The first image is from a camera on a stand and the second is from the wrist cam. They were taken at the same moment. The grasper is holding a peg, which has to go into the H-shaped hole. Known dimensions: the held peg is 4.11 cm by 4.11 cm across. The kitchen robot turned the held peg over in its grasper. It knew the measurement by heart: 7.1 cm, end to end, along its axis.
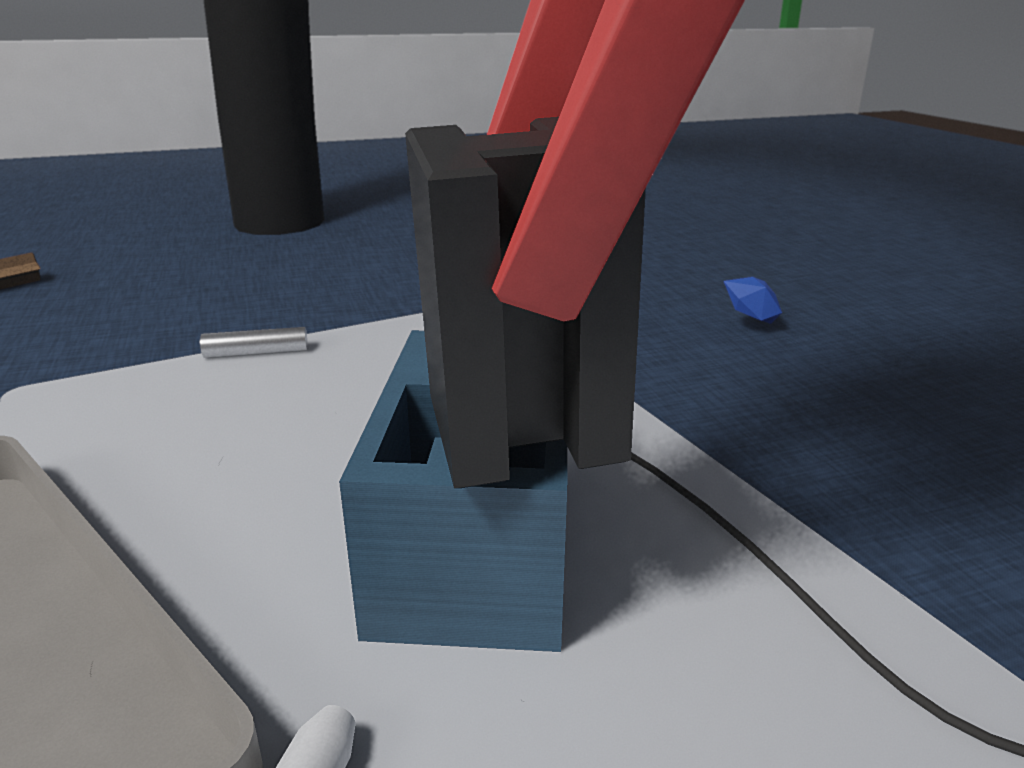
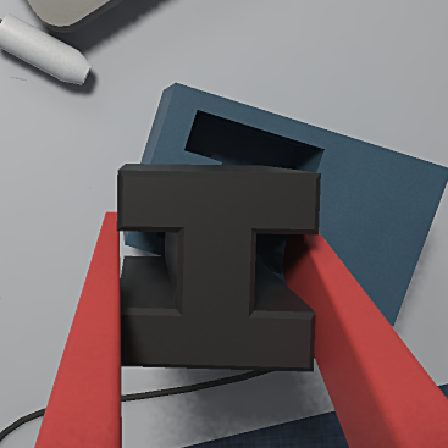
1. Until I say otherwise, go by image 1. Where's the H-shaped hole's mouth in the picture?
(468, 422)
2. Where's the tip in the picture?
(523, 429)
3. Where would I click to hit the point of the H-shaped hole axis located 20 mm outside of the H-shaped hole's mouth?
(466, 354)
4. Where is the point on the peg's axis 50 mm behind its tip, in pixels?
(518, 236)
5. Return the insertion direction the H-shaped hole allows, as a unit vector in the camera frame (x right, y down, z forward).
[0.00, 0.90, 0.44]
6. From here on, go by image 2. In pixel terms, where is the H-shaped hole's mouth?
(239, 193)
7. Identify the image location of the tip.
(190, 231)
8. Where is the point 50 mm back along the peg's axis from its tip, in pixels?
(206, 256)
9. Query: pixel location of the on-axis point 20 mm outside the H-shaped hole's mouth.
(253, 200)
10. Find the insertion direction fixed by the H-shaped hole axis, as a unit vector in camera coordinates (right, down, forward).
[0.00, -0.12, 0.99]
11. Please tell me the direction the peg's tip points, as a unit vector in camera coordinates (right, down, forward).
[0.05, -0.08, 1.00]
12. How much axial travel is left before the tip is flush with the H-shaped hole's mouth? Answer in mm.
5 mm
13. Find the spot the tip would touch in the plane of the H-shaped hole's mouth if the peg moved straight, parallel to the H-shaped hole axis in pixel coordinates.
(189, 228)
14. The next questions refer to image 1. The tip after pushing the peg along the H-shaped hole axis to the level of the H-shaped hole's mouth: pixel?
(523, 447)
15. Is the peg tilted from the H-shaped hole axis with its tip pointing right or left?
Right
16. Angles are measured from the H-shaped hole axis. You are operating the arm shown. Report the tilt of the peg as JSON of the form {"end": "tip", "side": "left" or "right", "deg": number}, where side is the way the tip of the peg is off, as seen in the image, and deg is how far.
{"end": "tip", "side": "right", "deg": 2}
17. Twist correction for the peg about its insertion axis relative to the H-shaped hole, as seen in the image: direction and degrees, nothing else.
clockwise 16°
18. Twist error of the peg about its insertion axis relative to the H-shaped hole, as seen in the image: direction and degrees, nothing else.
counterclockwise 16°
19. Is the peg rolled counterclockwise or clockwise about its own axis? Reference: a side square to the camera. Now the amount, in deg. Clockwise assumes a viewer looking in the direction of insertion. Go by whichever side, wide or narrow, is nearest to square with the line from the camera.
Counterclockwise, 12°
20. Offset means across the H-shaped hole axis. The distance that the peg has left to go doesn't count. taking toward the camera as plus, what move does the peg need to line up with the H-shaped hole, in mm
-13 mm
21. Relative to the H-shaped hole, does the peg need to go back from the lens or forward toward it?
Back from the lens, 13 mm.
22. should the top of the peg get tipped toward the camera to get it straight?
no
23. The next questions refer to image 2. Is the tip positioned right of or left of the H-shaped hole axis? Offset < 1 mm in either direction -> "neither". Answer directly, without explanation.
Left
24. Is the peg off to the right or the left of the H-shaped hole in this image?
The left
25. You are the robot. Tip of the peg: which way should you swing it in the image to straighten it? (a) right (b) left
b
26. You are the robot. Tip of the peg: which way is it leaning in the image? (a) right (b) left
a
